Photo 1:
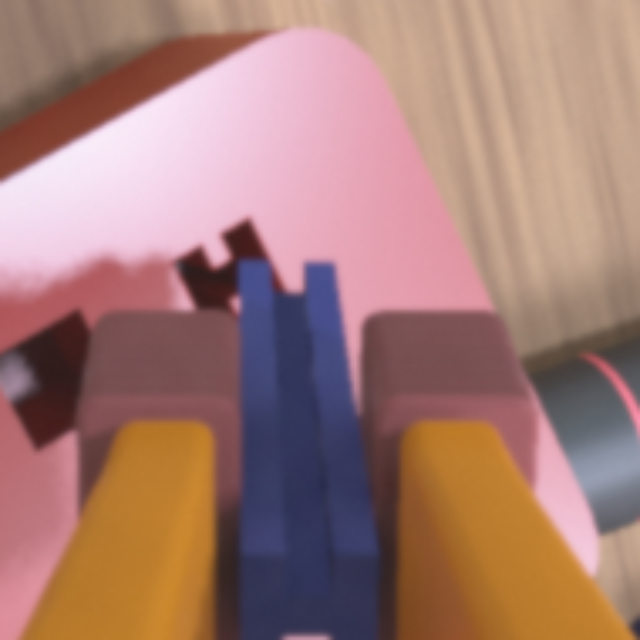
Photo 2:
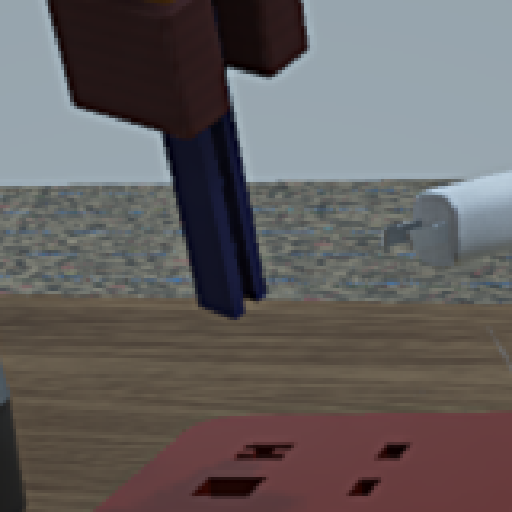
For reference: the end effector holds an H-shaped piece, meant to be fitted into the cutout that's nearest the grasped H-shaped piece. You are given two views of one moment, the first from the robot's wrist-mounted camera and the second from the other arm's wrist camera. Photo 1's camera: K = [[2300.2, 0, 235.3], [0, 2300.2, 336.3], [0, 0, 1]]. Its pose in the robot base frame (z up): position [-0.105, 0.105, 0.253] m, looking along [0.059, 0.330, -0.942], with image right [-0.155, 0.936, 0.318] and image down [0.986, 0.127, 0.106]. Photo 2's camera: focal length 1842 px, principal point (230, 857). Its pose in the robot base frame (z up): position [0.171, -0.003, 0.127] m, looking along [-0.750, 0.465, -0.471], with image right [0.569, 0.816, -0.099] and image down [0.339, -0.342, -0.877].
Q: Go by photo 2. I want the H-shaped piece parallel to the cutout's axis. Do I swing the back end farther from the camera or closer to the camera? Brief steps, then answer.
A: If it were straight, the H-shaped piece would be seen about 79° from end-on
It's seen about 58° from end-on
Its back end leans 79 - 58 = 21° closer to the camera, so its tip points farther from the camera
Answer: Farther
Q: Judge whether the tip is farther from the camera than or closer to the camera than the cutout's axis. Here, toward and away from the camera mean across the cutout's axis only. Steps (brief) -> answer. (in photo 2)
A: Photo 2: tip at (233, 300), cutout at (263, 451)
Photo 1: tip at (286, 307), cutout at (231, 279)
Let g be the gap along the axis, d the offset away from photo 2's camera, and s the offset to the right in photo 2
s ≈ -2.8 mm
In photo 2 it looks 25.5 mm out along the axis: 0.96 g + 0.27 d = 25.5
In photo 1 it looks 1.1 mm across the axis (down is positive): -0.88 d + 0.47 s = 1.1
Solving: g = 27.3 mm, d = -2.7 mm
Answer: Closer
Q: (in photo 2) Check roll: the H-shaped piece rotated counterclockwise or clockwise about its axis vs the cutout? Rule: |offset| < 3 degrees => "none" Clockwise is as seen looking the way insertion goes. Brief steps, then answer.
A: Across its tip, its midline runs from (217, 314) to (249, 287)
Matched to the cutout, that would run from (226, 315) to (239, 286)
So it's rolled about 26° clockwise
Answer: Clockwise
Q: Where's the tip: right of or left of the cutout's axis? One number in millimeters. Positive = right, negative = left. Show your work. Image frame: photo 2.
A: Tip at (233, 300), cutout at (263, 451)
Gap along the axis ≈ 27.3 mm
Pushed straight in, it lands at (248, 457)
Its miss has a component of 15.5 px left
Scale that way ≈ 5.62 px/mm
Offset = 15.5 / 5.62 = 2.8 mm
Answer: -2.8
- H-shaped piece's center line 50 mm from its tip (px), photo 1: (302, 525)
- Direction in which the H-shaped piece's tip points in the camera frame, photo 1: [0.00, -0.31, 0.95]
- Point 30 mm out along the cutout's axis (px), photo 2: (247, 279)
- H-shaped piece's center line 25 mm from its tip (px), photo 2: (206, 166)
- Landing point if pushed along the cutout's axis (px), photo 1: (194, 281)
